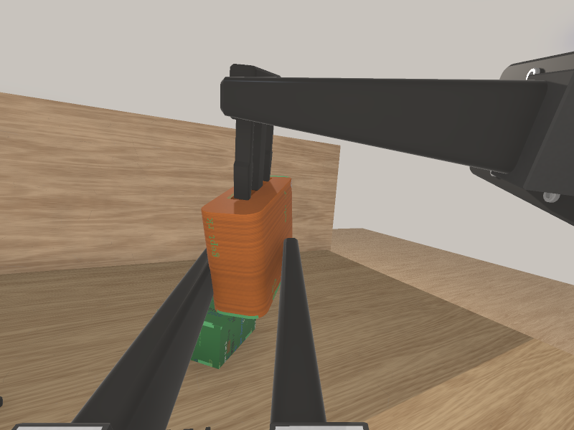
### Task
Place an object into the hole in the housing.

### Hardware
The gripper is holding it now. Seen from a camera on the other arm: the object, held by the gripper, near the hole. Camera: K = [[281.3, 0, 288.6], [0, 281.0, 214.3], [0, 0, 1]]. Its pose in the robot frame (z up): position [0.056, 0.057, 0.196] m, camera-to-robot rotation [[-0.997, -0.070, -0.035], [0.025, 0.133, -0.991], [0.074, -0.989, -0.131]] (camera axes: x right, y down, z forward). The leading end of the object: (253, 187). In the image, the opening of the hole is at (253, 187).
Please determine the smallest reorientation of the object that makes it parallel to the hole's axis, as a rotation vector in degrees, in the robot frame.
[2, 6, -2]

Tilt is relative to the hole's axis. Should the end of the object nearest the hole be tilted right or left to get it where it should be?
right

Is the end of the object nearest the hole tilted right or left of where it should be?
left

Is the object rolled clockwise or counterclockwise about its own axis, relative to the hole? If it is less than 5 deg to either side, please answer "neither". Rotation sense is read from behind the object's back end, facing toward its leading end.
neither

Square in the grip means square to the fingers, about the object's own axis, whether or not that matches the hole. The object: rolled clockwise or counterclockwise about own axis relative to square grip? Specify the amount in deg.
Clockwise, 4 deg

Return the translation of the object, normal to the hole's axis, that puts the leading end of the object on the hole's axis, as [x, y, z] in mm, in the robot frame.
[0.4, -3.2, 0.7]

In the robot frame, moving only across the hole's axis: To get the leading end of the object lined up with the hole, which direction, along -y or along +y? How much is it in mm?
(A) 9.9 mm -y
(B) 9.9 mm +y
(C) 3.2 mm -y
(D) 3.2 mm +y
C

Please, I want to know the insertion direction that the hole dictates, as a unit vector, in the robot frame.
[-0.10, -0.24, -0.97]

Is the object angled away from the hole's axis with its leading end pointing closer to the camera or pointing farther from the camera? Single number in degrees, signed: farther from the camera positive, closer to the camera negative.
2

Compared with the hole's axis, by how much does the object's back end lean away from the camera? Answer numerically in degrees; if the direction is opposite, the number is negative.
-2

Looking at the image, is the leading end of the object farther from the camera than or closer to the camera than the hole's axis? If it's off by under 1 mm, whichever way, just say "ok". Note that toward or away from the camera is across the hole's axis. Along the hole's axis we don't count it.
Closer

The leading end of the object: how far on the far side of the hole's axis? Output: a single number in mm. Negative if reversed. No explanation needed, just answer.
-3.3

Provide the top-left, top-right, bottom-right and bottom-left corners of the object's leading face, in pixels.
(233, 198), (258, 178), (270, 179), (248, 200)

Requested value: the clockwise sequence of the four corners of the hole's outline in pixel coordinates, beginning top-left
(229, 199), (259, 177), (272, 177), (246, 200)

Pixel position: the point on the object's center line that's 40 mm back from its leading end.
(259, 87)

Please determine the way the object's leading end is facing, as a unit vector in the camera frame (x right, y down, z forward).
[-0.10, 0.92, 0.39]

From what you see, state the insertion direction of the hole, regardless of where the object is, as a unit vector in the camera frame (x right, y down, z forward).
[0.02, 0.93, 0.36]

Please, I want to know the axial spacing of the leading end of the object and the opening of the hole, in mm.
0.5 mm

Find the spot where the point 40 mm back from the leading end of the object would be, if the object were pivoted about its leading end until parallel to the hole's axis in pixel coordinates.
(247, 87)

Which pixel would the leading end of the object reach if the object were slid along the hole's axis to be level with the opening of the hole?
(253, 189)
